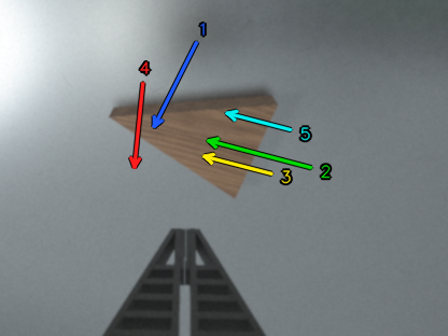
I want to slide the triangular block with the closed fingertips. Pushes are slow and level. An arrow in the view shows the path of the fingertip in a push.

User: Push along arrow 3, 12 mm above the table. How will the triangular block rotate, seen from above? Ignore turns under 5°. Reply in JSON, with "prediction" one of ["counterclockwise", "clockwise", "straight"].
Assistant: {"prediction": "clockwise"}
